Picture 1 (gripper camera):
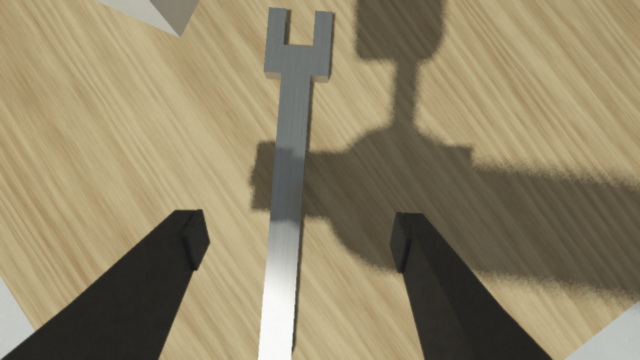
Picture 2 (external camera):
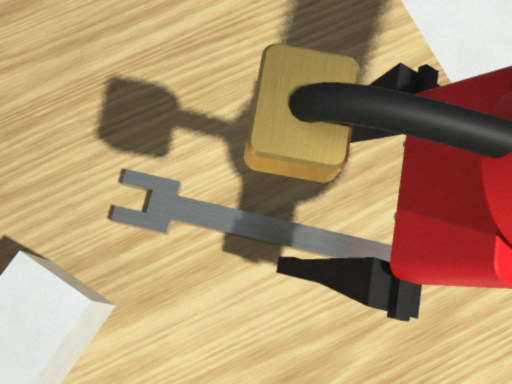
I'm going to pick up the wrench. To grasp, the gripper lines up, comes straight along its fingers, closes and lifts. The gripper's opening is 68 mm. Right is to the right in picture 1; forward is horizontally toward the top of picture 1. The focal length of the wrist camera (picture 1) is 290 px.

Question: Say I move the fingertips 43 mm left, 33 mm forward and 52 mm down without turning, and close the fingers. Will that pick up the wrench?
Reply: No.

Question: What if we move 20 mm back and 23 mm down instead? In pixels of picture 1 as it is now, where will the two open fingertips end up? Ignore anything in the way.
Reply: (225, 267) and (379, 269)

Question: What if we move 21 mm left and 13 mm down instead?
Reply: (167, 223) and (333, 225)
